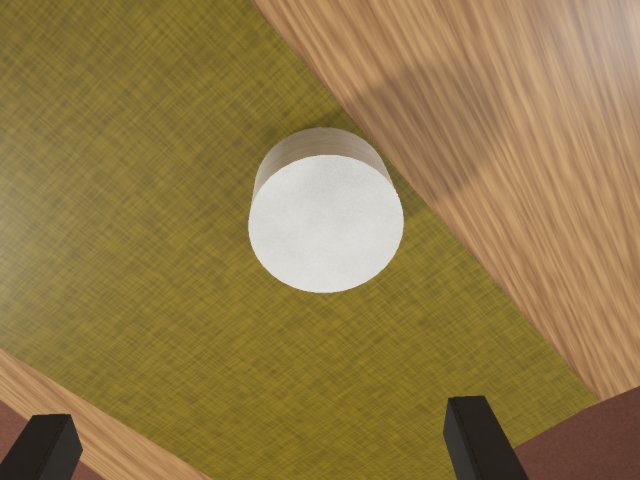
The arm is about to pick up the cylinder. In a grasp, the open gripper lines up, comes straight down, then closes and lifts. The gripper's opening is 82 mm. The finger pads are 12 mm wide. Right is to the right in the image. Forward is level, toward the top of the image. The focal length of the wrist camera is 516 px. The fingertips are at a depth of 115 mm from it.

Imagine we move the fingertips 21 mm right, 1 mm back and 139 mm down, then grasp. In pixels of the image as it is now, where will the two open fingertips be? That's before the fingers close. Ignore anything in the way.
(234, 186) and (412, 181)

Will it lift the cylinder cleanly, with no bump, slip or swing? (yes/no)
yes

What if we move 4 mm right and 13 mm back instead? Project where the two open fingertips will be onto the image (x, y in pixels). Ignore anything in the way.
(107, 469) and (454, 453)

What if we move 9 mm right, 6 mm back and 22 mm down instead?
(147, 381) and (454, 368)

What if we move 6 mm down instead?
(86, 412) and (438, 397)

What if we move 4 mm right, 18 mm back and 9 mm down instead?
(122, 452) and (443, 437)

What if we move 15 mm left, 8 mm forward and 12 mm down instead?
(24, 369) and (374, 355)
